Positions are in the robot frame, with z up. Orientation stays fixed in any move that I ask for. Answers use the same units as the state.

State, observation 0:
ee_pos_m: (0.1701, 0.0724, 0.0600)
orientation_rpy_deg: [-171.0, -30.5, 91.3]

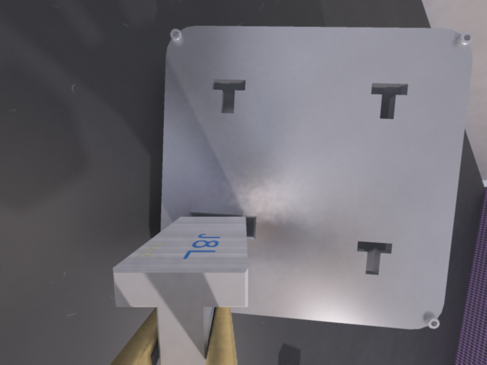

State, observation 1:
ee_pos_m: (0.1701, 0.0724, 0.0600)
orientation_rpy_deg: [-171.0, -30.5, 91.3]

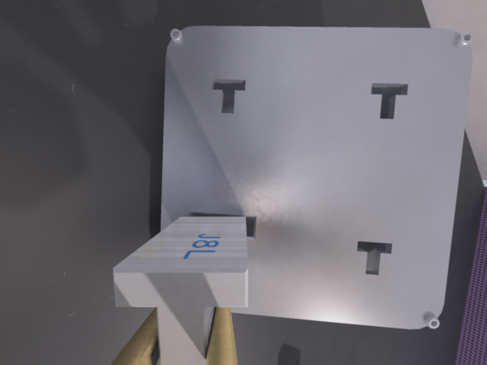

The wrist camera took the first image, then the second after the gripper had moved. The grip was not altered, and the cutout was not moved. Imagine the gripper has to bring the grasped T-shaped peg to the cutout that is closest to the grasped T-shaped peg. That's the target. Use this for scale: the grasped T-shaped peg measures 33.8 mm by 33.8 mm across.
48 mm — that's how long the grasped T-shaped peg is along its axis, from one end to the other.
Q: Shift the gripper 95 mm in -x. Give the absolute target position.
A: (0.0751, 0.0724, 0.0600)
